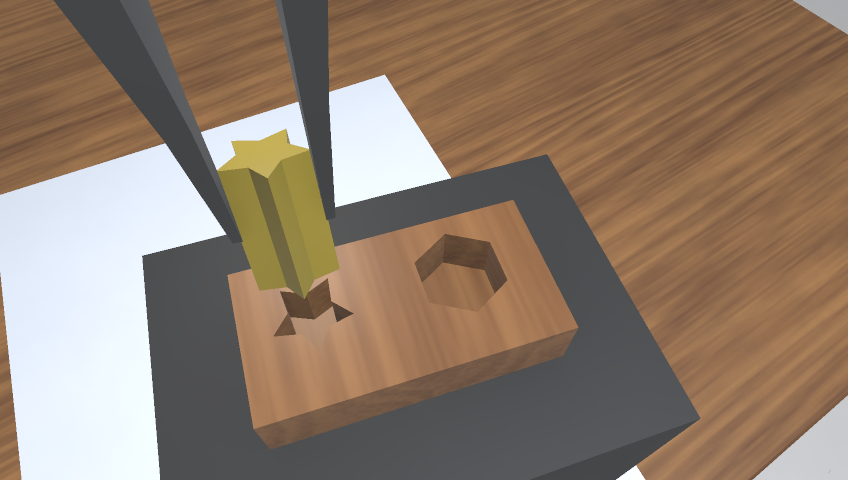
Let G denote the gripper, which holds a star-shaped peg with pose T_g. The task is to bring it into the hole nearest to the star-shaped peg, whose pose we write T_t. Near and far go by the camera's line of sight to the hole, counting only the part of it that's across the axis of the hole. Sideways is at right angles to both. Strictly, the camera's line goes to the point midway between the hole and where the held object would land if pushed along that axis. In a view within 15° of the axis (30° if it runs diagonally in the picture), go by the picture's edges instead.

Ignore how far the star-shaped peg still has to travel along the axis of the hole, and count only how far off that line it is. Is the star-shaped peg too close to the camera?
No.

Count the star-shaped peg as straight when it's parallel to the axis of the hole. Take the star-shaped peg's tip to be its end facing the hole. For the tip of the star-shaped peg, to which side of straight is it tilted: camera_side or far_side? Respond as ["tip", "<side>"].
["tip", "camera_side"]
